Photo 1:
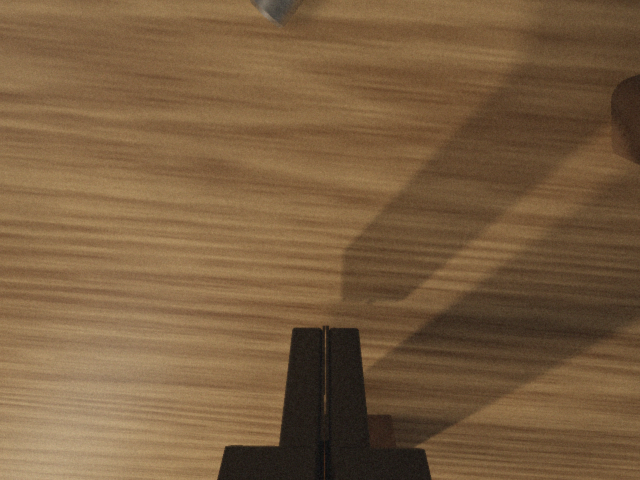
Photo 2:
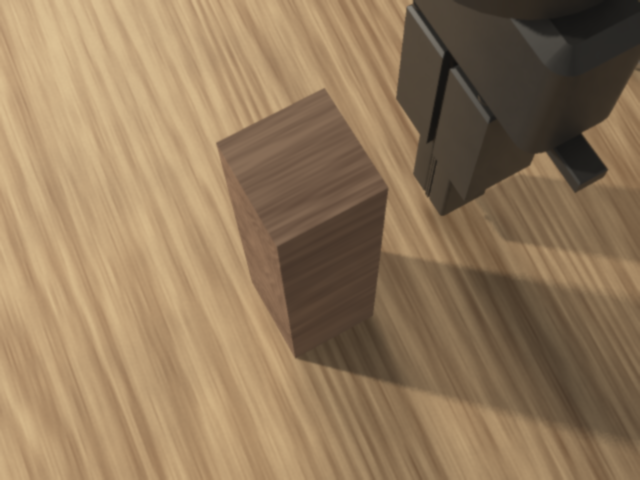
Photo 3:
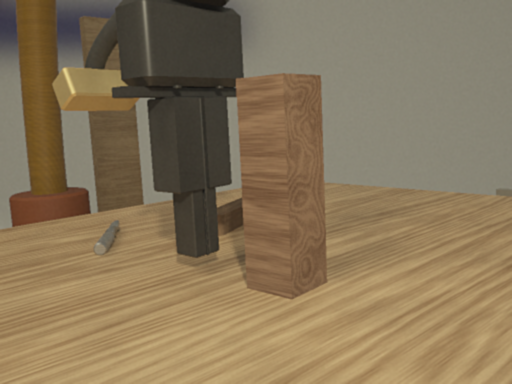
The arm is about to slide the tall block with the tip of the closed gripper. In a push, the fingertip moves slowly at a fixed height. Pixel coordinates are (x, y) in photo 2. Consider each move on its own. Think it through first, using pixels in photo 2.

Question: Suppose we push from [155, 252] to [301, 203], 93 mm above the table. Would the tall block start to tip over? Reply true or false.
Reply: Center of mass: [307, 243]
The push is 93 mm up, and the edge of the base is 17 mm past the center of mass.
Tipping takes table friction over about 0.2, and most tables have more.
Answer: true

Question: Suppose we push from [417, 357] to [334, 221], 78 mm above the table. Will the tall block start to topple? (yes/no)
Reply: Center of mass: [307, 243]
The push is 78 mm up, and the edge of the base is 18 mm past the center of mass.
Tipping takes table friction over about 0.2, and most tables have more.
Answer: yes
